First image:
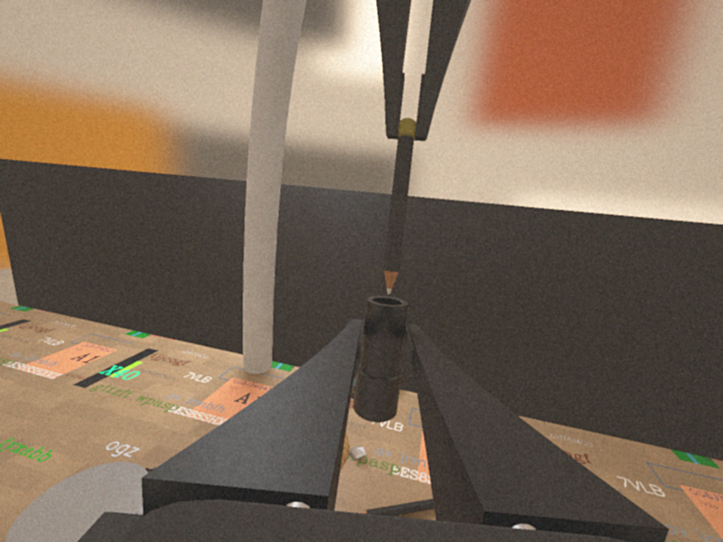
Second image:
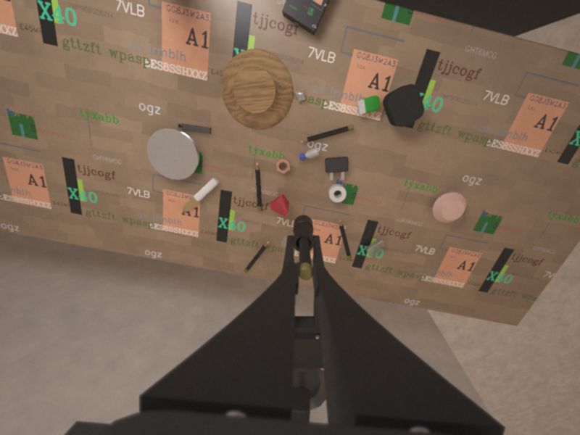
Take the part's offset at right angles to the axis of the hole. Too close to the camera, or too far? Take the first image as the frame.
Too far.
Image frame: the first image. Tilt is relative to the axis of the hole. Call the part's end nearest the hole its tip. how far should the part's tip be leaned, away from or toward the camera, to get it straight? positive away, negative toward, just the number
+8.1°
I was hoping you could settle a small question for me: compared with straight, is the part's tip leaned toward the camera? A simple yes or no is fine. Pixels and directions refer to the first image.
Yes
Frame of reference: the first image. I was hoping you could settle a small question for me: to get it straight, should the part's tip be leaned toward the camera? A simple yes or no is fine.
No
